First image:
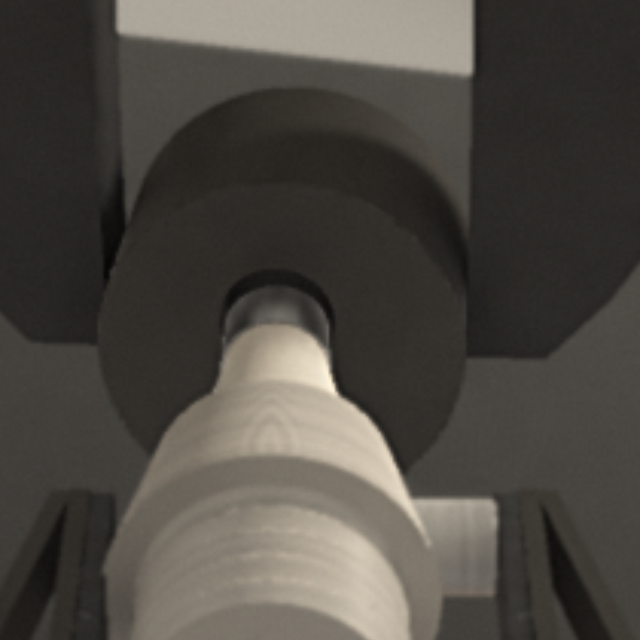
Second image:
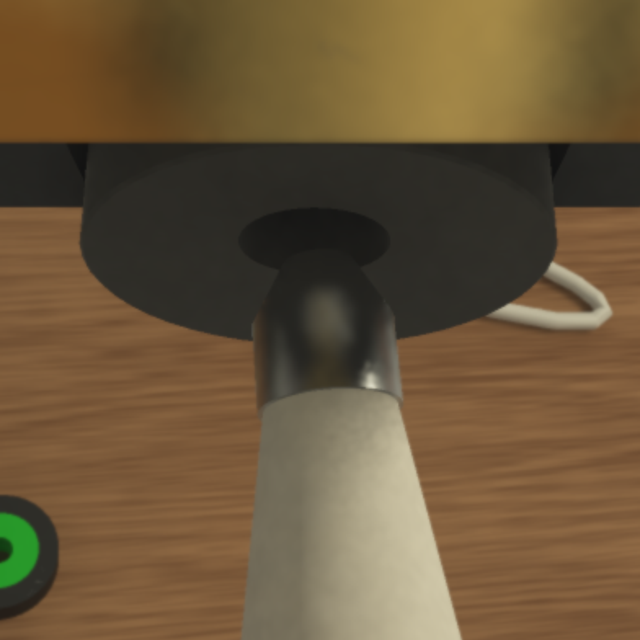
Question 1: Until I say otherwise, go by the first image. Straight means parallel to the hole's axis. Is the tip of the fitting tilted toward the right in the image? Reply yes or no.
no
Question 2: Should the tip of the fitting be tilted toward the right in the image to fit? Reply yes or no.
yes
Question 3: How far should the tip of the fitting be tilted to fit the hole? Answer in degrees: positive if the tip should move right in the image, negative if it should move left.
+4.5°
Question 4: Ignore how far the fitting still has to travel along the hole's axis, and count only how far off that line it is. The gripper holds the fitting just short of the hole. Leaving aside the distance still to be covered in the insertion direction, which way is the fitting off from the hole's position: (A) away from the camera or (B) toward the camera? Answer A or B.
B
